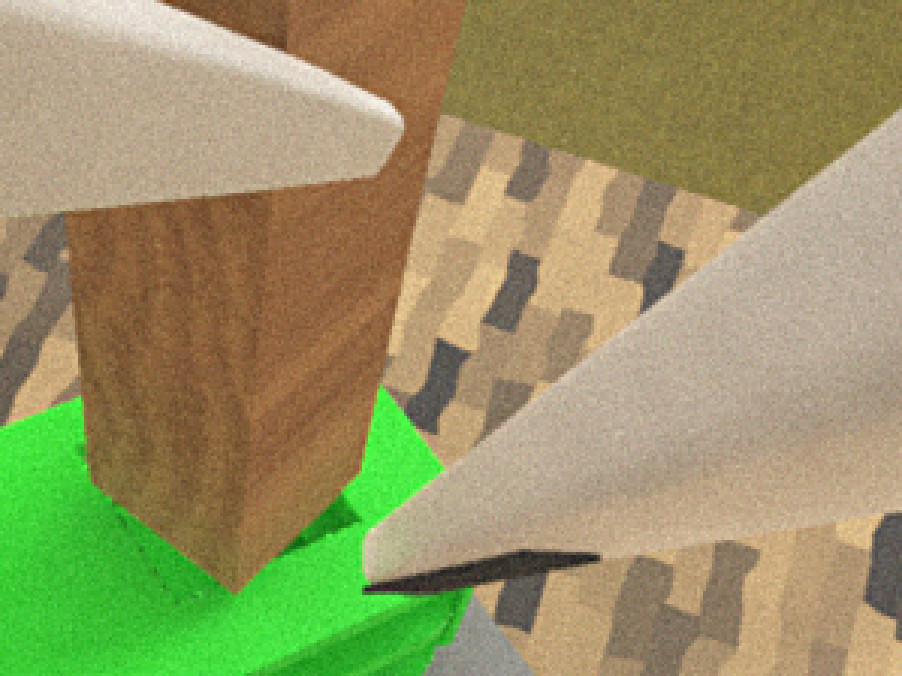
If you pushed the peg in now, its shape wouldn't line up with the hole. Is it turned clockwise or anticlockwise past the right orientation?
It's turned anticlockwise past it.
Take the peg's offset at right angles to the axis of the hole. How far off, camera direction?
2.3 mm too close to the camera.
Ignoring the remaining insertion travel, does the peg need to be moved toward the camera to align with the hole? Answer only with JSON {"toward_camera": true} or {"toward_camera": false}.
{"toward_camera": false}
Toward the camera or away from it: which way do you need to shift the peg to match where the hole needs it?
Away
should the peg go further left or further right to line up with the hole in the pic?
further left
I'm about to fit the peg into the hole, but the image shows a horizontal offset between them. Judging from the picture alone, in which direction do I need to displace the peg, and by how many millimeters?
Left, 1.7 mm.
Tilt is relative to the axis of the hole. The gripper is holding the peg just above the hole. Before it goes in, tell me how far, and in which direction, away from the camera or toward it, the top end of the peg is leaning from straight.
3 degrees, toward the camera
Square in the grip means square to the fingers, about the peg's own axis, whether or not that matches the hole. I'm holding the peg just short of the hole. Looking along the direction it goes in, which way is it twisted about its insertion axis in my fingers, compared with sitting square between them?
Counterclockwise
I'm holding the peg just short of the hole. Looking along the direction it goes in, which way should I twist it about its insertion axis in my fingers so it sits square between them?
Clockwise
